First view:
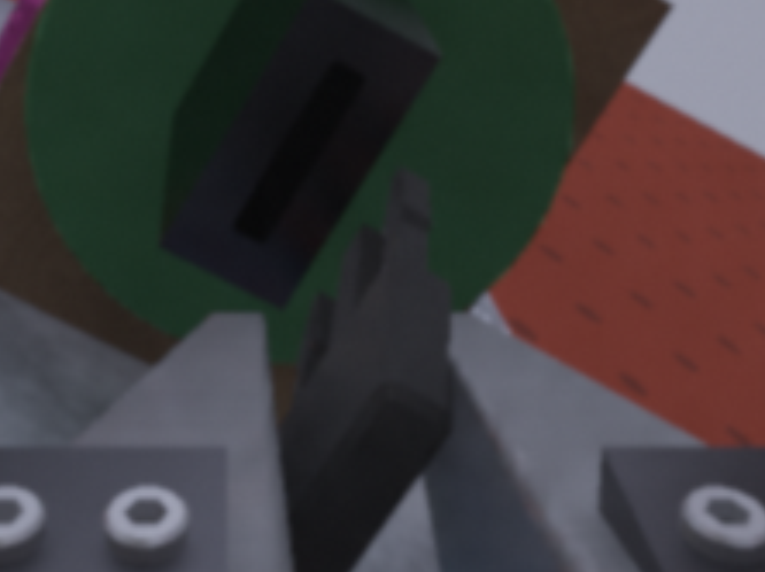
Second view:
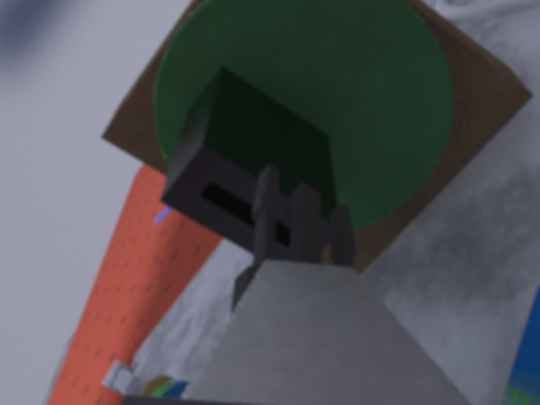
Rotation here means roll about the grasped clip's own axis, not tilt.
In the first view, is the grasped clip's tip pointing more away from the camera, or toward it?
Away
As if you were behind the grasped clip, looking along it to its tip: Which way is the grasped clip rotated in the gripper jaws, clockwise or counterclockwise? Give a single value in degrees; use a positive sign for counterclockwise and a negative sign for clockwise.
-29
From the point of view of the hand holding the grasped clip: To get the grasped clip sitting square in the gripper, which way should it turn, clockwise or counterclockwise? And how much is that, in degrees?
Counterclockwise, 29°
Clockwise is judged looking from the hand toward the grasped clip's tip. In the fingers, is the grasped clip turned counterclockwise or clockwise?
Clockwise
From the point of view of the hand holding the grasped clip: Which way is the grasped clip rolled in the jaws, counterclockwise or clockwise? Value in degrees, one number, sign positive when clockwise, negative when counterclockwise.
+29
